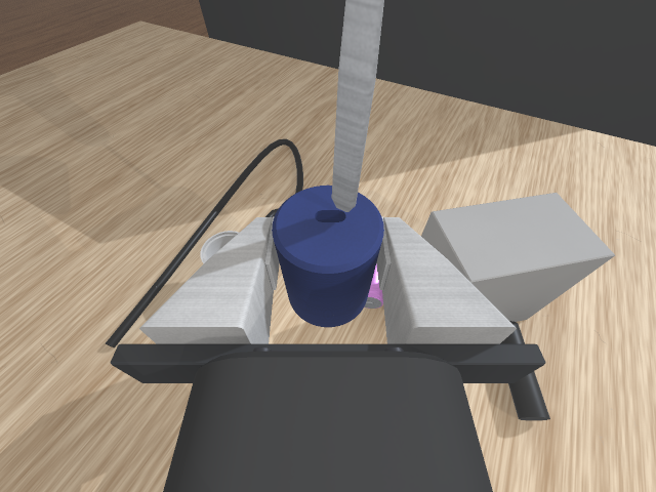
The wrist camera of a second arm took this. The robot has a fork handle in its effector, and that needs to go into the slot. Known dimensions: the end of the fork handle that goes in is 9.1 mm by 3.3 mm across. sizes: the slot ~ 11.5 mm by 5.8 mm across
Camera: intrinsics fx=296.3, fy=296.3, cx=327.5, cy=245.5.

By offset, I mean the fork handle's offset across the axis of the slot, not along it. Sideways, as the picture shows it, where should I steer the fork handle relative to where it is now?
Further left
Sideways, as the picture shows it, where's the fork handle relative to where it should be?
Too far right
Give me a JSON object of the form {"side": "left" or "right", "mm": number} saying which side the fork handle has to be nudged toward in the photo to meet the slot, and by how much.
{"side": "left", "mm": 4.4}
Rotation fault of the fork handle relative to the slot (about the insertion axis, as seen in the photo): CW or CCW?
CW
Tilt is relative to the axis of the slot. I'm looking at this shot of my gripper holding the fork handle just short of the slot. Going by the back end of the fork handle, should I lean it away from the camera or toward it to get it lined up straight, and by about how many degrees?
Away from the camera, 2°
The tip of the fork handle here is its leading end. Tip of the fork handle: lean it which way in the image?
Right
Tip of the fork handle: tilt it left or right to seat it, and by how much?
Right by 2°
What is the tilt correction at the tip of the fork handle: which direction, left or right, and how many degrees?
Right, 2°
